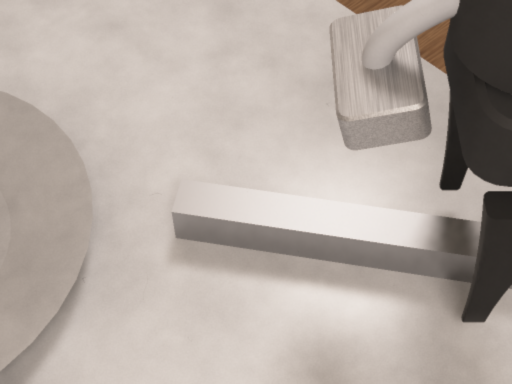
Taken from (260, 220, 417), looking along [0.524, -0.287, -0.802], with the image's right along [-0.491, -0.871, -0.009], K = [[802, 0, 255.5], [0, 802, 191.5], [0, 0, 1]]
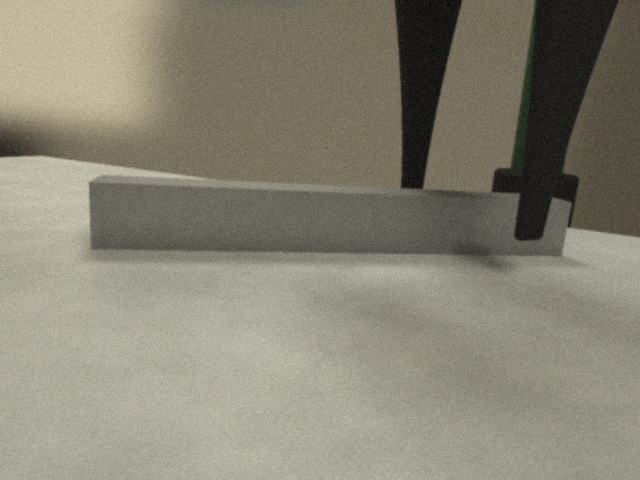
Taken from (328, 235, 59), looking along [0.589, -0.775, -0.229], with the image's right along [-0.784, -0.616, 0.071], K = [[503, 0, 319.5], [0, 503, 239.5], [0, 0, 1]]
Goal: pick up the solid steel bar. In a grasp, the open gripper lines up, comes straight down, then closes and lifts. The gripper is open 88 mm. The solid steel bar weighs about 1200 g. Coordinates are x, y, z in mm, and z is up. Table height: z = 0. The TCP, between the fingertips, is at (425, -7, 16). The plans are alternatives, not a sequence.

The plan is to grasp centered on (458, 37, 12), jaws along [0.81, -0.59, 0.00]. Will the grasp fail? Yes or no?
No

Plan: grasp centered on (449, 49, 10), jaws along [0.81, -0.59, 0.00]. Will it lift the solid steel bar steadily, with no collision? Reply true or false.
true

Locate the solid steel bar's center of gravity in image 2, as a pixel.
(346, 218)

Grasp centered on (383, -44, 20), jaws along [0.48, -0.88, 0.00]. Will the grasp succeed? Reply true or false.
false

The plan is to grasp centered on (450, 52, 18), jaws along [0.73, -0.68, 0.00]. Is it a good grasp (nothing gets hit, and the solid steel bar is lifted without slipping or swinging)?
Yes.

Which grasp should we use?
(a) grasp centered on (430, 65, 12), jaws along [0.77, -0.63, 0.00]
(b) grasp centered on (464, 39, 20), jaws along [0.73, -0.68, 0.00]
(b)
